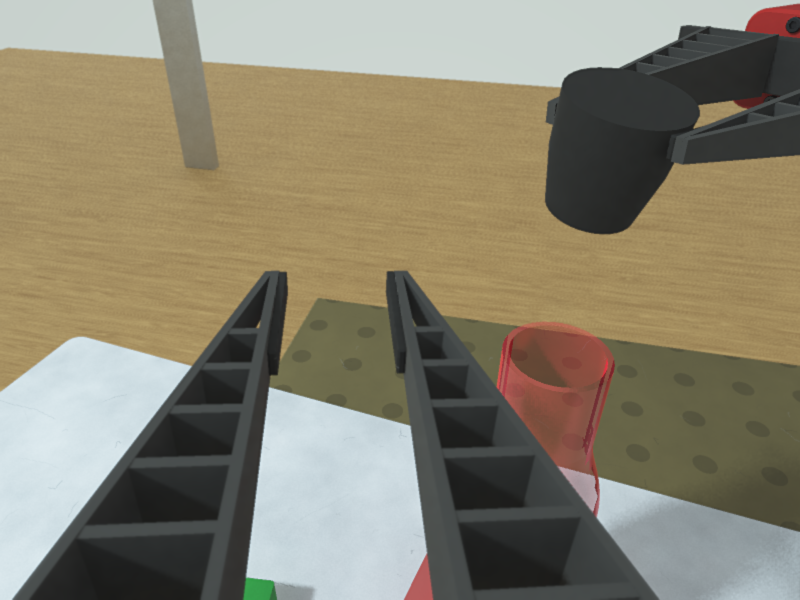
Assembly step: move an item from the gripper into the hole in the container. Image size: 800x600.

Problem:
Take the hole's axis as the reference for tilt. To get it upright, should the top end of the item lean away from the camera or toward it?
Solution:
away
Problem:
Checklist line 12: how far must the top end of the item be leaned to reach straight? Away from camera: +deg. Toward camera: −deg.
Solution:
7.8°
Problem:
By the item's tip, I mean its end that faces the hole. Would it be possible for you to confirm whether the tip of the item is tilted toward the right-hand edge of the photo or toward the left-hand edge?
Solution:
It is tilted toward the left-hand edge.
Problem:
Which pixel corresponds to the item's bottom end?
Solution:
(588, 206)
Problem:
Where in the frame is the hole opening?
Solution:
(557, 354)
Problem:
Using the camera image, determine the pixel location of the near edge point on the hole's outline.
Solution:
(551, 385)
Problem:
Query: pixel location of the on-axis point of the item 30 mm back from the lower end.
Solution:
(626, 105)
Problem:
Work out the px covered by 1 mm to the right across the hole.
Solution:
3.2
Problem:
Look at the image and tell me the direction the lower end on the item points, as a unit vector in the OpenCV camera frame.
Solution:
[-0.09, 0.72, 0.69]
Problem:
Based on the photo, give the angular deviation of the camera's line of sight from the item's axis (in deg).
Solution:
58.1°
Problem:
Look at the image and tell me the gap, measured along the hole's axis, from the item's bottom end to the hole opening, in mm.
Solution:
53.3 mm
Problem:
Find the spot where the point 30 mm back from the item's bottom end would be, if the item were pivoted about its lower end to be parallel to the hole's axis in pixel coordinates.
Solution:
(612, 97)
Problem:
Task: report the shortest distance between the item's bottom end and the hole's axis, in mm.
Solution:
0.4 mm
